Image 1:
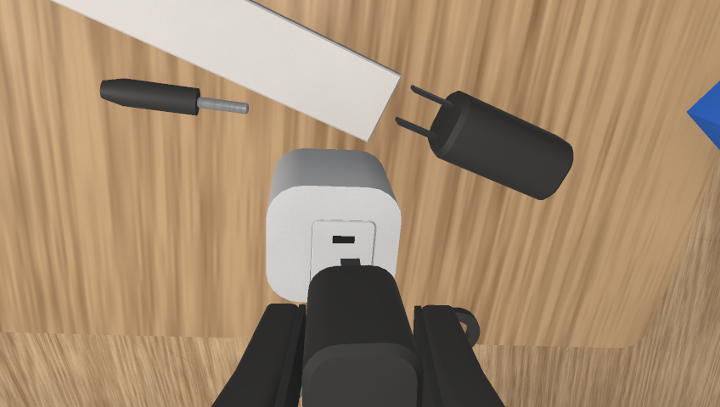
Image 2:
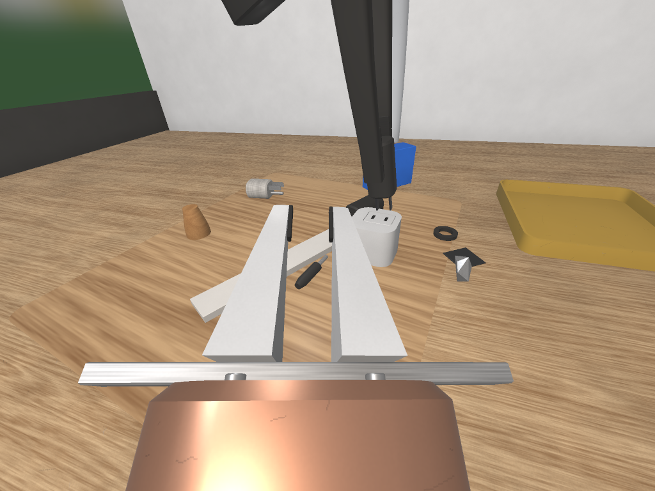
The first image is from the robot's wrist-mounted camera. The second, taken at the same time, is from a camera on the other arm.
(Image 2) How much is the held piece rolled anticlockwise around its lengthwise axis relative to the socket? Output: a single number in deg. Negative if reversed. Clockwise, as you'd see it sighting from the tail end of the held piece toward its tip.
3

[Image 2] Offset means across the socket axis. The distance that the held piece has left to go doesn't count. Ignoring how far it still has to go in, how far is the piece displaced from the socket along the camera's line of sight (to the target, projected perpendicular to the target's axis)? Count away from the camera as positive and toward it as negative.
+1 mm

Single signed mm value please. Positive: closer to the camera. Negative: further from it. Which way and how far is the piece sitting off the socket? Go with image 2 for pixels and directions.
-1

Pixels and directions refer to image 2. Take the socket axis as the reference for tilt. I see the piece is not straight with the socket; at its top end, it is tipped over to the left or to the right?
It is tipped to the left.

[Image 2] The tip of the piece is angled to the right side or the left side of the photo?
It is angled to the right side.

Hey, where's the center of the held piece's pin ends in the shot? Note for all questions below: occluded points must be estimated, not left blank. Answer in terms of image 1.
(350, 277)

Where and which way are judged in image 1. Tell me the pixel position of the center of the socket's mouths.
(342, 255)

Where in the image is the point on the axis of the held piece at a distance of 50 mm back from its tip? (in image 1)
(359, 360)

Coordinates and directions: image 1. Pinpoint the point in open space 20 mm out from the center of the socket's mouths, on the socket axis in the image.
(346, 287)

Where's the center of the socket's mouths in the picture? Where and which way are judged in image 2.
(379, 218)

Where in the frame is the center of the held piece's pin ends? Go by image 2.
(384, 209)

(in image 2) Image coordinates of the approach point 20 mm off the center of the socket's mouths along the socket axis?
(381, 199)

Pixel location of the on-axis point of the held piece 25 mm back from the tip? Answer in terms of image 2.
(382, 184)

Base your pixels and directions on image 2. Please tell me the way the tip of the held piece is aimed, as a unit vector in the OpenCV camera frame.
[0.19, 0.83, 0.52]

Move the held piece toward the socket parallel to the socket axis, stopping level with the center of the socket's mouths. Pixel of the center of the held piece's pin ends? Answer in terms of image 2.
(383, 217)

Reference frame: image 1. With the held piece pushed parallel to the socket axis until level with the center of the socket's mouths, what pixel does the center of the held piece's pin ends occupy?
(348, 264)
